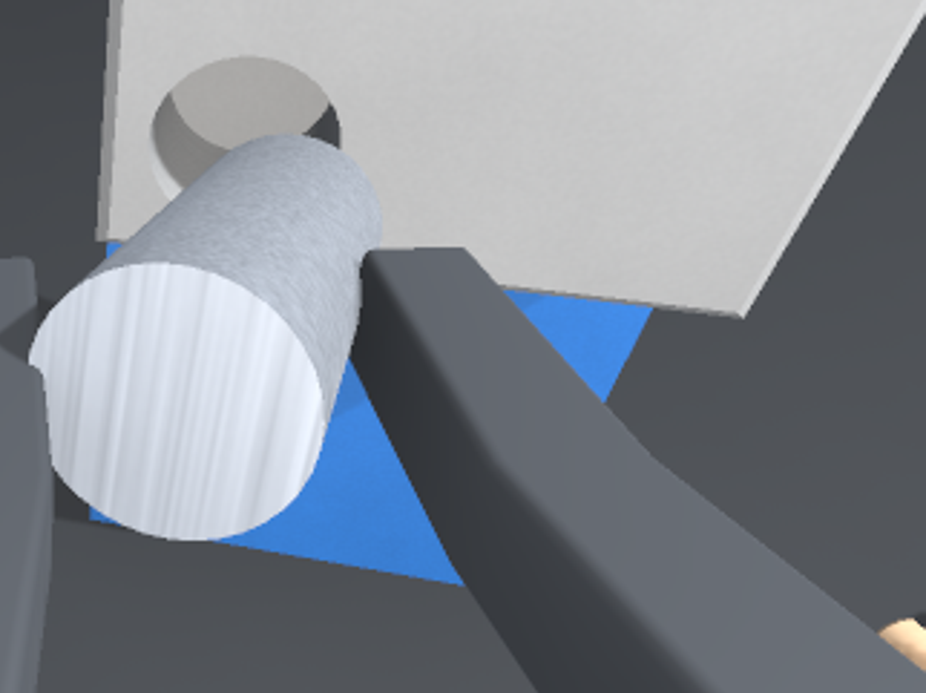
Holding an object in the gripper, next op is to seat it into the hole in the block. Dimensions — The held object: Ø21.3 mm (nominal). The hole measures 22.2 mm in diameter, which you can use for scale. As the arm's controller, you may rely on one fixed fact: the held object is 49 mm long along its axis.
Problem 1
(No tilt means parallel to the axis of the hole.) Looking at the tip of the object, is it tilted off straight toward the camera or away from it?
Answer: Away
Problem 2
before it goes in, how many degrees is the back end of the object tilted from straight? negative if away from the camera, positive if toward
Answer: +15°
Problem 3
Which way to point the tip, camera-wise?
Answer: Toward the camera.
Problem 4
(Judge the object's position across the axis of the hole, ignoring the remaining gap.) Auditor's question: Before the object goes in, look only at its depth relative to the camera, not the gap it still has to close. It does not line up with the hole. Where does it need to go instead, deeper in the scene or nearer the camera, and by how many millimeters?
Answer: Nearer the camera, 5 mm
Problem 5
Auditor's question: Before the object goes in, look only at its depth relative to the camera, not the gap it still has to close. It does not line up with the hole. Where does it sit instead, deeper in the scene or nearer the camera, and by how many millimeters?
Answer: Deeper in the scene, 5 mm
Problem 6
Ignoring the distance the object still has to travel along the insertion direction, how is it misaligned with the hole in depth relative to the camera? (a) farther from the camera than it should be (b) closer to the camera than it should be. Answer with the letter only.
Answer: a
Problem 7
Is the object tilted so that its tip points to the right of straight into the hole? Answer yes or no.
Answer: yes
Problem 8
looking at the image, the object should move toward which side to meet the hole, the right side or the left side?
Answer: the left side
